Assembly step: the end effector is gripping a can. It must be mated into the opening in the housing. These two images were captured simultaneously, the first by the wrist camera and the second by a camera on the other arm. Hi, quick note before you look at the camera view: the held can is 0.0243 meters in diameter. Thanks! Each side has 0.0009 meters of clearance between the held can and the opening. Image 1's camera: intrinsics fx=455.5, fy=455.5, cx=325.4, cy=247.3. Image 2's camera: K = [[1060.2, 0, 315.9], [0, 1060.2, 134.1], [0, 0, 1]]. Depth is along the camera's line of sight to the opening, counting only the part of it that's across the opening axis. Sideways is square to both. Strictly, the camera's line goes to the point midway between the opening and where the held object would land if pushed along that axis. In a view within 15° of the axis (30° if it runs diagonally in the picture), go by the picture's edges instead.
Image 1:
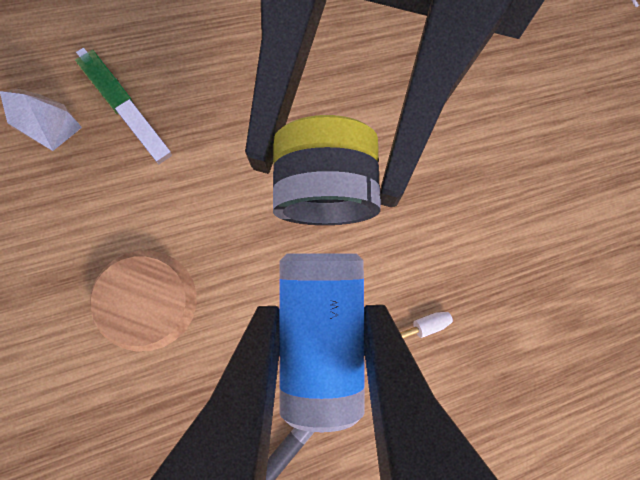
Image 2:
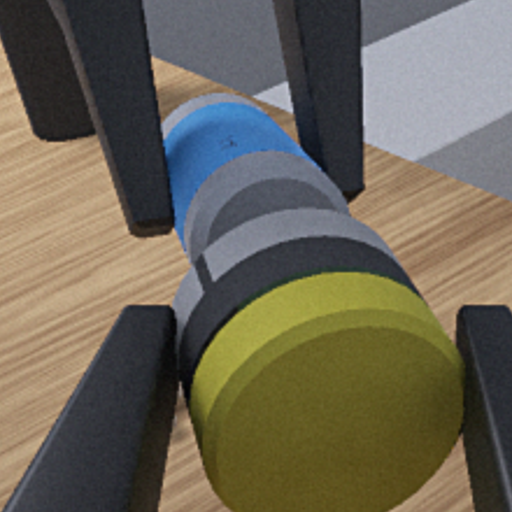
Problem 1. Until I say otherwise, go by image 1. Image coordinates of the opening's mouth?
(326, 212)
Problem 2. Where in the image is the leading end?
(321, 253)
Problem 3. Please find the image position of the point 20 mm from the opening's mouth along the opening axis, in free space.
(327, 278)
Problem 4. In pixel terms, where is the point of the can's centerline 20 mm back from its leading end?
(321, 323)
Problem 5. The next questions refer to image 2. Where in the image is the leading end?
(276, 245)
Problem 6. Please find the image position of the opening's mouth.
(288, 314)
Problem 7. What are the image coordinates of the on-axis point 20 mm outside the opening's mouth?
(253, 238)
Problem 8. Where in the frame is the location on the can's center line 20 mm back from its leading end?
(246, 201)
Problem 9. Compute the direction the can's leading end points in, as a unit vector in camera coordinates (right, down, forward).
[0.27, 0.26, -0.93]
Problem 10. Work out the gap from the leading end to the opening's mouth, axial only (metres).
0.0130
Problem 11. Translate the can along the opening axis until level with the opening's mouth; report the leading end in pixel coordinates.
(300, 296)
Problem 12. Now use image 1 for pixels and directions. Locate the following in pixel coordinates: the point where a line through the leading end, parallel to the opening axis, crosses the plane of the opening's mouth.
(321, 210)
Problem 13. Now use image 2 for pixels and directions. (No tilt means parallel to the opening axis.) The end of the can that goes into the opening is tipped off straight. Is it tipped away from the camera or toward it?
toward
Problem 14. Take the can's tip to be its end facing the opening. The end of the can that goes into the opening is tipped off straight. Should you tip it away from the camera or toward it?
away
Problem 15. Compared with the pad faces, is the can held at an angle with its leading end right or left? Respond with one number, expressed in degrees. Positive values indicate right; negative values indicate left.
0
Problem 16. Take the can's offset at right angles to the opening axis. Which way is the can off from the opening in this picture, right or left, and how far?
Right, 2.5 mm
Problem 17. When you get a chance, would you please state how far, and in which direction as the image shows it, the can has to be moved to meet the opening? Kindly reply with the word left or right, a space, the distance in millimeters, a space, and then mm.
left 2.5 mm
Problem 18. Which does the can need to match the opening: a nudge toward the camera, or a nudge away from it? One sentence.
It needs a nudge away from the camera.
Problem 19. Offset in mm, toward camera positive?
1.9 mm
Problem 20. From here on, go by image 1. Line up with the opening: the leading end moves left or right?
Right
